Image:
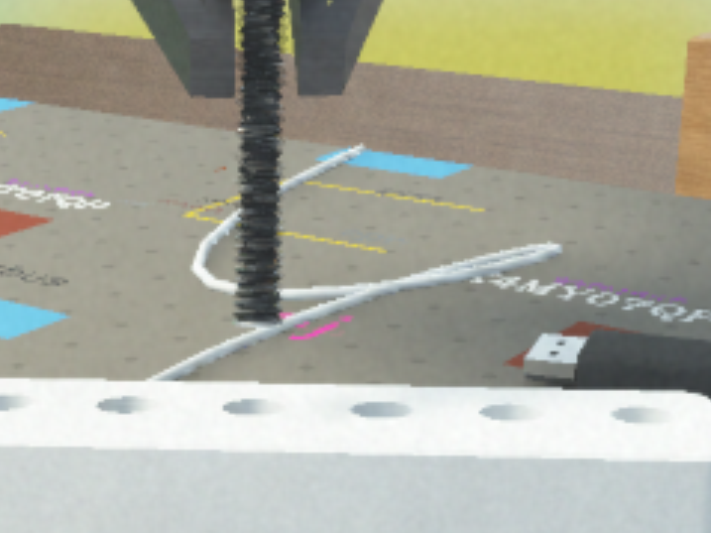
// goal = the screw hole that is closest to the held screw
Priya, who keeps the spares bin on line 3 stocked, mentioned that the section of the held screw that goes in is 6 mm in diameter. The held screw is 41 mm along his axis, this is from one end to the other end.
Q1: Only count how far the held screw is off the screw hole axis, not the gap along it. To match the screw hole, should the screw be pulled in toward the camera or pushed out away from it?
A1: Pushed out
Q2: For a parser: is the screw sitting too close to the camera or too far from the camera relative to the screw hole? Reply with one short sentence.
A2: It is too close to the camera.
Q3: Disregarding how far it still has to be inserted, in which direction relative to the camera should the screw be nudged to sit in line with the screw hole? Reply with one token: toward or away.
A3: away
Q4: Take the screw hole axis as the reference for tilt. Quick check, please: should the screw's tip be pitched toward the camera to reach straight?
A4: No
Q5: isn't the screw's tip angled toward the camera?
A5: yes
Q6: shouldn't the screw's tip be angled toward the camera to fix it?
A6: no
